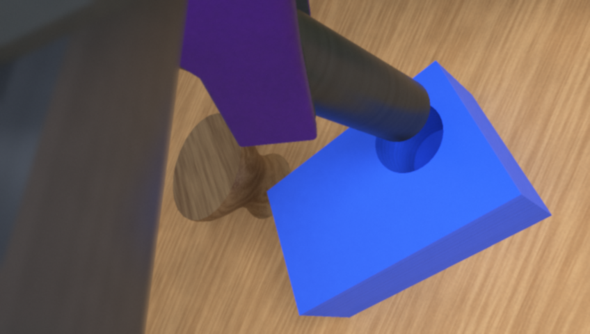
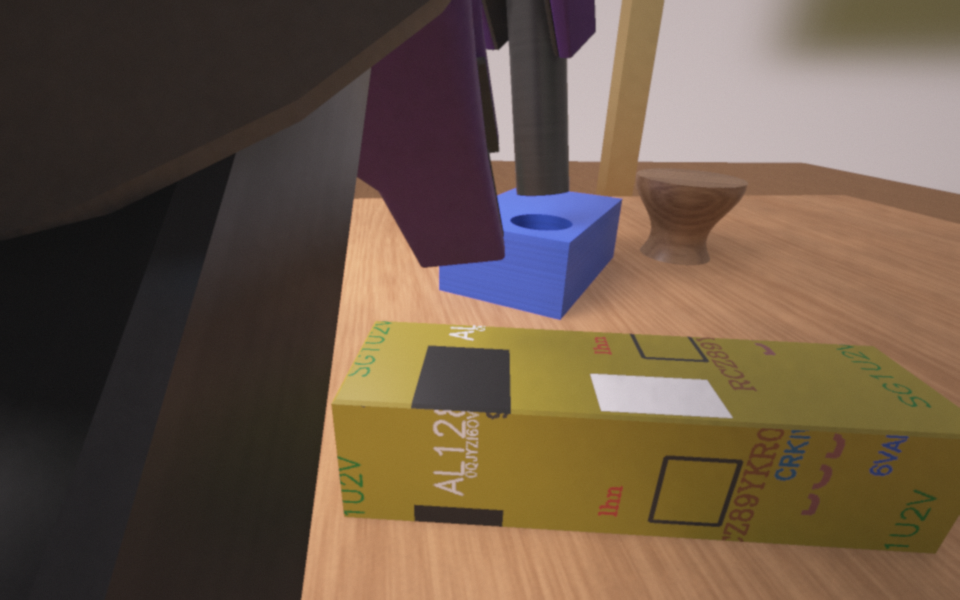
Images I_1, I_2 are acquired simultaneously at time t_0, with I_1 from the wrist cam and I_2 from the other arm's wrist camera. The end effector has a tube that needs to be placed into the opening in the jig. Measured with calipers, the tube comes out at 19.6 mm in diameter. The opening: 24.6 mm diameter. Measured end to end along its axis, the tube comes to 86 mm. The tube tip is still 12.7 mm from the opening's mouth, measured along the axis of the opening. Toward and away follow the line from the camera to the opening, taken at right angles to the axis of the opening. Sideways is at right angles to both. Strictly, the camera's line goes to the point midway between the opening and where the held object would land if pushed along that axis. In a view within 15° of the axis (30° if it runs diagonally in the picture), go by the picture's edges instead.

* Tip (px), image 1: [399, 110]
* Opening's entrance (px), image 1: [407, 137]
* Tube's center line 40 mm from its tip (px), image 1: [318, 72]
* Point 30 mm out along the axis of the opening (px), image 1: [354, 104]
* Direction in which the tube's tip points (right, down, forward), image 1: [0.66, 0.12, 0.74]
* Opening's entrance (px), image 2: [541, 221]
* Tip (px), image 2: [542, 192]
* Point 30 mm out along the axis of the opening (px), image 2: [548, 142]
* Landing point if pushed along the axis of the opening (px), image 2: [539, 225]
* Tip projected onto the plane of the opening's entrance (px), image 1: [419, 123]

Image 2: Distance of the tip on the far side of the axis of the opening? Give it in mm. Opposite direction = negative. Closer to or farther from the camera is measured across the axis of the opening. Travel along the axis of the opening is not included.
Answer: -6

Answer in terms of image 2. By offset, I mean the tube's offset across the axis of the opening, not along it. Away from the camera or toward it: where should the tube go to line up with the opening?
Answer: Away from it

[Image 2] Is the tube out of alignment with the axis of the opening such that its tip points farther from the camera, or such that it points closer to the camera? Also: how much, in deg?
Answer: Closer, 5°

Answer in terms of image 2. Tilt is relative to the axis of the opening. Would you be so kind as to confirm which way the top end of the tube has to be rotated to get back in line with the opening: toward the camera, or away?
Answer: Toward

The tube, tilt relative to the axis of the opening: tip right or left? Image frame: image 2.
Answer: Right

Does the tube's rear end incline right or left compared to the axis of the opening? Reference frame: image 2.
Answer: Left
